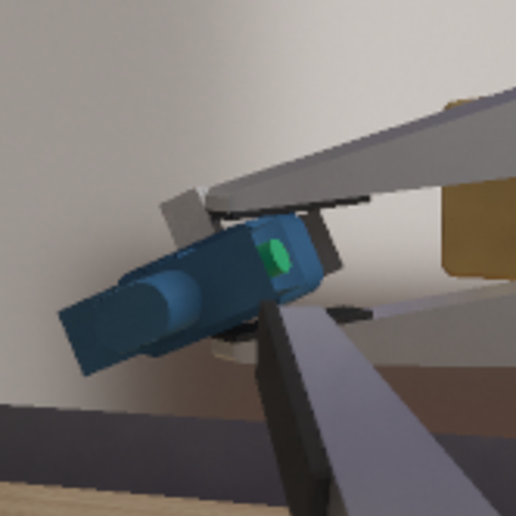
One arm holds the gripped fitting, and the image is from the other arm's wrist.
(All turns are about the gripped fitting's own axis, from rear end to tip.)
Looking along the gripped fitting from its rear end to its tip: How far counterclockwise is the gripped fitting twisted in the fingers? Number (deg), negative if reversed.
-23
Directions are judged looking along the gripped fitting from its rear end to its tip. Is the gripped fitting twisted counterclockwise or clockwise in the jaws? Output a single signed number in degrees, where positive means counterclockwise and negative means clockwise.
-23
